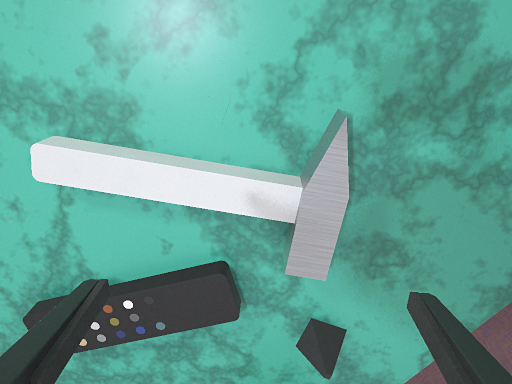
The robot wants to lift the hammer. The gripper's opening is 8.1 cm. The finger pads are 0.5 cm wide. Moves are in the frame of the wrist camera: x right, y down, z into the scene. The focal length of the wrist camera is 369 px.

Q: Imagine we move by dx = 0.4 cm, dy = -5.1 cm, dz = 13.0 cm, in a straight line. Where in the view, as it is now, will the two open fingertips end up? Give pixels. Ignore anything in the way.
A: [198, 151] and [328, 156]

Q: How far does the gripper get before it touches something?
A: About 12.3 cm

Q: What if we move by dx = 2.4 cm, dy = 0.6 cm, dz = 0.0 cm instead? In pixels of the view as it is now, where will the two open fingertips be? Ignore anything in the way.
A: [197, 309] and [495, 322]

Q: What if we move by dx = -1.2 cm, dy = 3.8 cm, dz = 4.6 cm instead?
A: [126, 351] and [330, 360]
